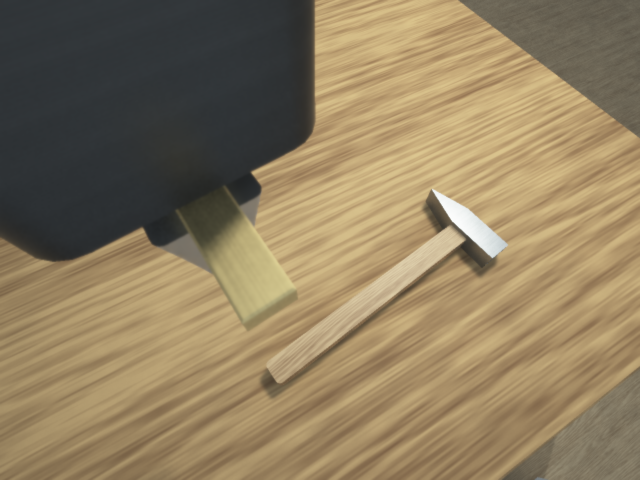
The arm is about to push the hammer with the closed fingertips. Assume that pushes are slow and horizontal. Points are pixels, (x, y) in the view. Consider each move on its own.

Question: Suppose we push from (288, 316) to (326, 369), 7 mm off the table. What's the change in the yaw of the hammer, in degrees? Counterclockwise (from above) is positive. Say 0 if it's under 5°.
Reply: 13

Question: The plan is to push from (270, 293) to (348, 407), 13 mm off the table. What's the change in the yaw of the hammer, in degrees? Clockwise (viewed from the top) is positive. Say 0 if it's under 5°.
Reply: -21

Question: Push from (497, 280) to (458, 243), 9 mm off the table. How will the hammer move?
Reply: It slides along with almost no turn.

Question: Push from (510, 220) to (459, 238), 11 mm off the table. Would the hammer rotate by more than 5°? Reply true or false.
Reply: false

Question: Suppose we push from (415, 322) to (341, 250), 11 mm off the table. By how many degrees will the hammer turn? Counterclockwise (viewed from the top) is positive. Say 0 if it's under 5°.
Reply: -34

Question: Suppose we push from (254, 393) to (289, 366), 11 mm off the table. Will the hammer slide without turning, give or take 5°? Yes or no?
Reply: Yes

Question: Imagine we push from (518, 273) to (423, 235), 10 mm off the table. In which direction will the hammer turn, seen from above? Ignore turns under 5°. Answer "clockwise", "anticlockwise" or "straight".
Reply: clockwise

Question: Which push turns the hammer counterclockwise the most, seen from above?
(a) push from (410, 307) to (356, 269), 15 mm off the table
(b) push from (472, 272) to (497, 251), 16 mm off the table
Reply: (b)

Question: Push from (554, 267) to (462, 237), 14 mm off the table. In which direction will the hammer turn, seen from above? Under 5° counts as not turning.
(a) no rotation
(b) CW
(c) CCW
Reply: c
